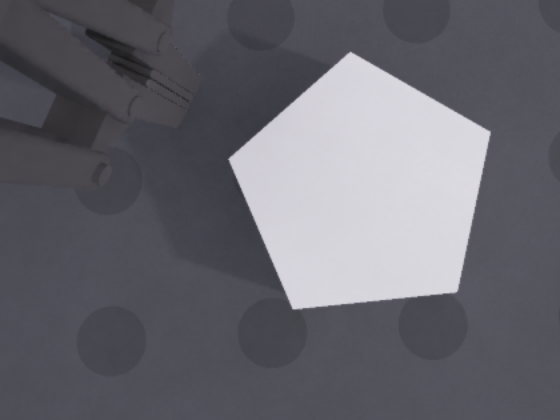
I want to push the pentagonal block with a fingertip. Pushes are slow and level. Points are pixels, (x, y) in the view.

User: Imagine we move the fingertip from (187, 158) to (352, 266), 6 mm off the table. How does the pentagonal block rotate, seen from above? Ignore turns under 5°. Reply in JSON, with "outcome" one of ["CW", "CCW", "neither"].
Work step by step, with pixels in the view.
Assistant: In the view, it goes mostly right.
The center of mass is at (366, 191).
The push's line passes below the center of mass.
Pushing right, below the center of mass, turns it counterclockwise.
Answer: {"outcome": "CCW"}
